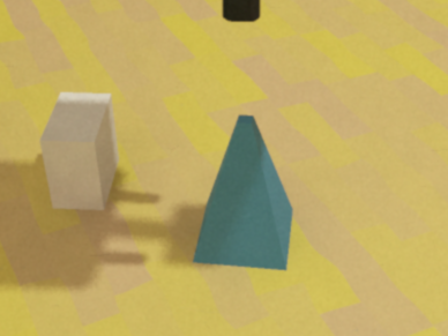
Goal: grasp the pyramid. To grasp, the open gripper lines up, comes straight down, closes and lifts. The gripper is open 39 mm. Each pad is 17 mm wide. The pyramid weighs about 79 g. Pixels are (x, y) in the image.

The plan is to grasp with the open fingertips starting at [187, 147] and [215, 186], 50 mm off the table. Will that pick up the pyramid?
No.
